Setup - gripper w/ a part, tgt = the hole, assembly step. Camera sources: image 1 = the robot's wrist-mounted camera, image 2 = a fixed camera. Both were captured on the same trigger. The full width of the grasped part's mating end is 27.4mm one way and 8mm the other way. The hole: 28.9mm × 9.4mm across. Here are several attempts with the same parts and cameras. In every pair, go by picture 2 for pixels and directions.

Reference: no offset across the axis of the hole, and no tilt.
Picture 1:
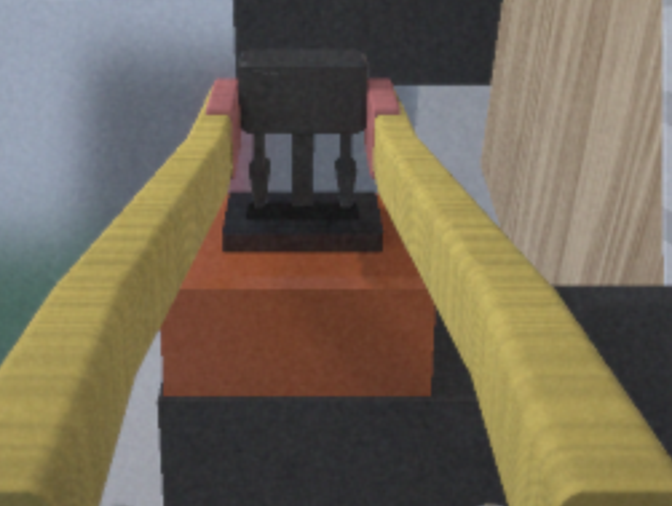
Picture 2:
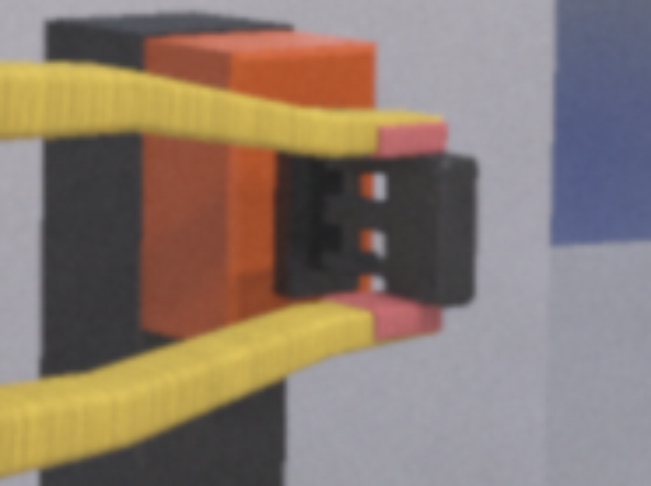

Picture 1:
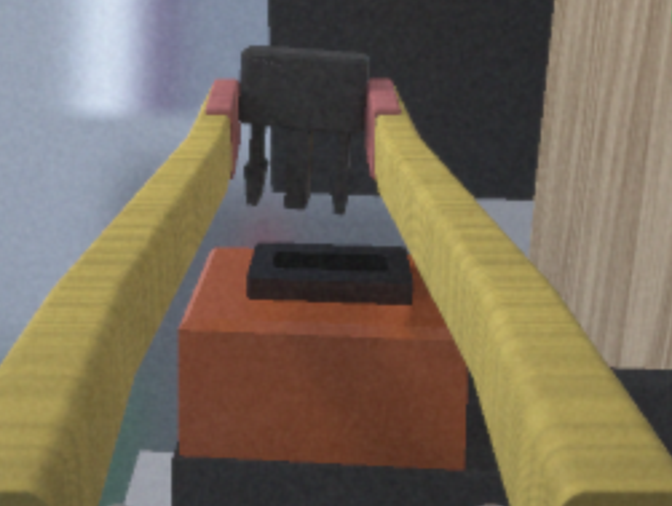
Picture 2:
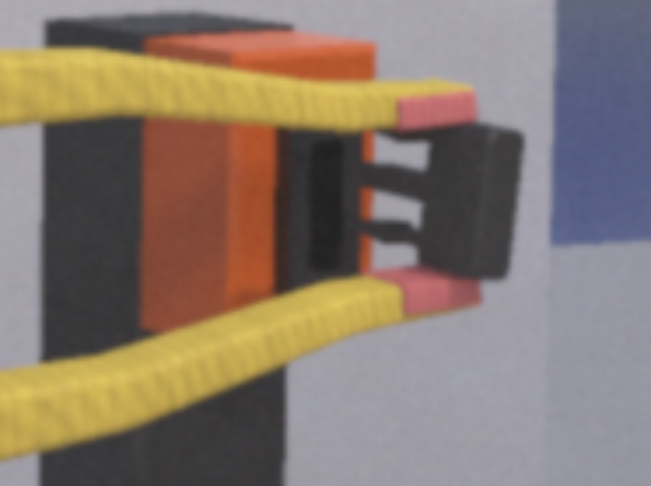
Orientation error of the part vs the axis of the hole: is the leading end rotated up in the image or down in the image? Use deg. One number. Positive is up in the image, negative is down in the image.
2

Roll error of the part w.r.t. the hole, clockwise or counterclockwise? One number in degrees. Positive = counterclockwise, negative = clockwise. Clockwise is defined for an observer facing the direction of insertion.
-5

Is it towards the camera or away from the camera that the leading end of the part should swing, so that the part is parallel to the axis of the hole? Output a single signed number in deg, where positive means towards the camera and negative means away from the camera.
-1

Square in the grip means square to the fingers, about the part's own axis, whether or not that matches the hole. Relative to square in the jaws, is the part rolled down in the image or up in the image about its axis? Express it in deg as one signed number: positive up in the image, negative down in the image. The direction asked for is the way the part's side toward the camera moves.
8

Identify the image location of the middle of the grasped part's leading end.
(373, 174)

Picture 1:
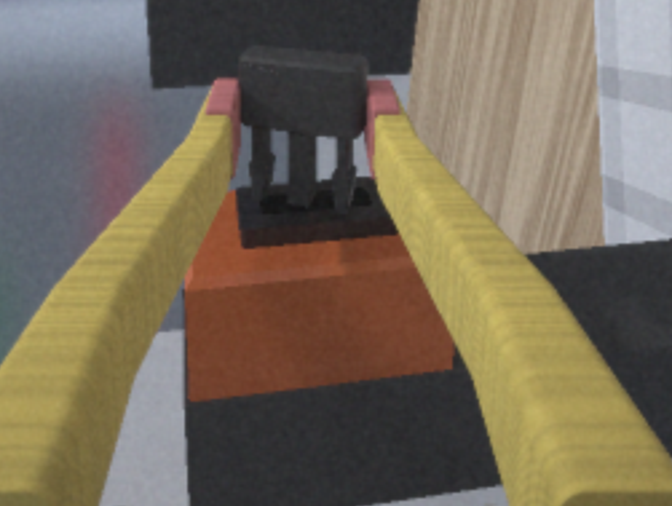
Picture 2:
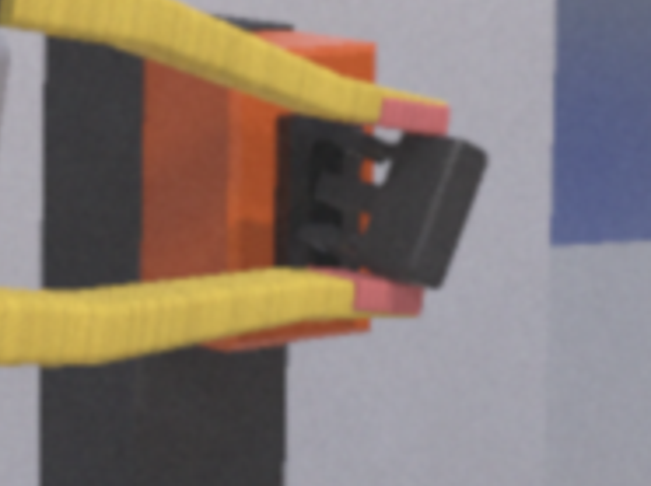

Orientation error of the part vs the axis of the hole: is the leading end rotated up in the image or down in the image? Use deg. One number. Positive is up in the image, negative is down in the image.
0

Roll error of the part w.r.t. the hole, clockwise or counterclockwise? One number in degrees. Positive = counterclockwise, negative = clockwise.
-26

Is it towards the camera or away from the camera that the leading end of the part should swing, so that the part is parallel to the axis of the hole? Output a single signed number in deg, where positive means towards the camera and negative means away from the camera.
0

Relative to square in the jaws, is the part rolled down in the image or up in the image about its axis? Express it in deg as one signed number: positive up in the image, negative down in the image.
17

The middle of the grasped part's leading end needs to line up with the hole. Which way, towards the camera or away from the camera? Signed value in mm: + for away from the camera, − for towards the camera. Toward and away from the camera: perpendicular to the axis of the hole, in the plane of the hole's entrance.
0.7

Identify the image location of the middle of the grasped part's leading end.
(329, 190)

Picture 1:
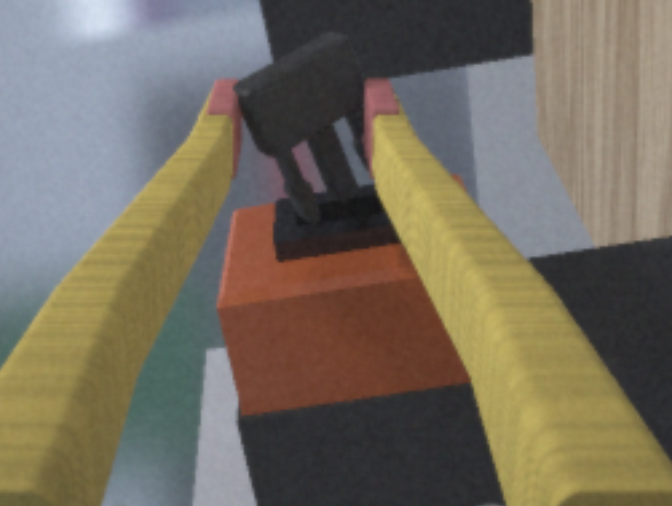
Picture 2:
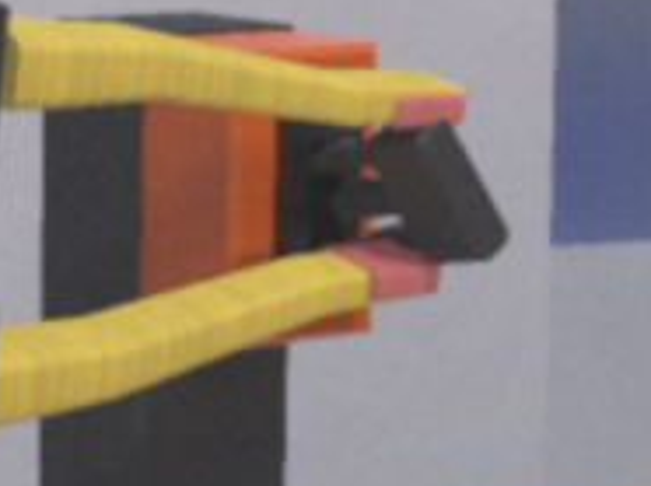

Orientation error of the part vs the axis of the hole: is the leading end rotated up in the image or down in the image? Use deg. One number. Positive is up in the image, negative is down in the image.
-11

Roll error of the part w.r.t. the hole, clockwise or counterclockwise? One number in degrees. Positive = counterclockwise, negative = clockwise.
29

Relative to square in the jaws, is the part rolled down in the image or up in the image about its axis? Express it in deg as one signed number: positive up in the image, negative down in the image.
-29

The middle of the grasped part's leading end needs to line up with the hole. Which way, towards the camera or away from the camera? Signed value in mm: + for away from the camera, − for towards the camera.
-2.5

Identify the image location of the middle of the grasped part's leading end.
(343, 200)

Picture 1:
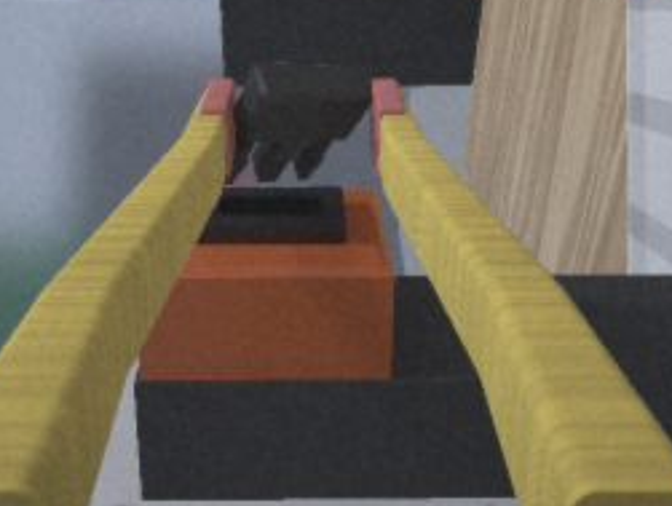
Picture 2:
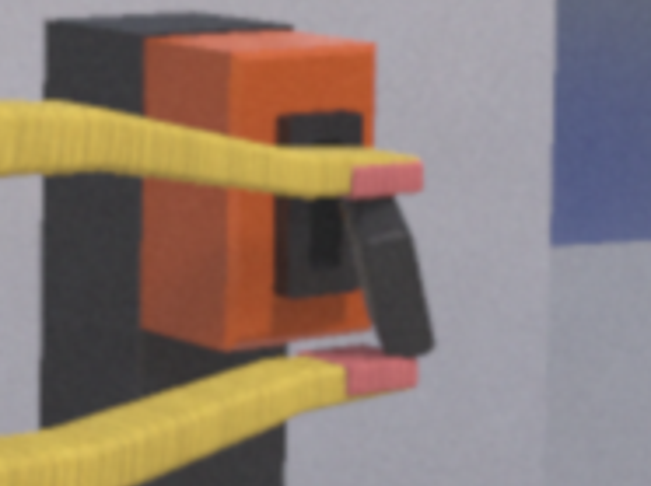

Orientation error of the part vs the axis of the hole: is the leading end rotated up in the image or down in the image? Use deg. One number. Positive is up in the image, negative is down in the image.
27

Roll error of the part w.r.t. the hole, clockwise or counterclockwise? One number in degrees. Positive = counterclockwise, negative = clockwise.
22

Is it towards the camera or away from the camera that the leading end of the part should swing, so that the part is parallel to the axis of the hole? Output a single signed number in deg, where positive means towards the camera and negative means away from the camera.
21

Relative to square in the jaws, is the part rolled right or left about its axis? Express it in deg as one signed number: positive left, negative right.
17

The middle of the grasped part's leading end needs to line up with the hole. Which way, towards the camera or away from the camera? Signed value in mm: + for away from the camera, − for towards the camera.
1.4

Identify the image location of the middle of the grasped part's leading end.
(358, 201)
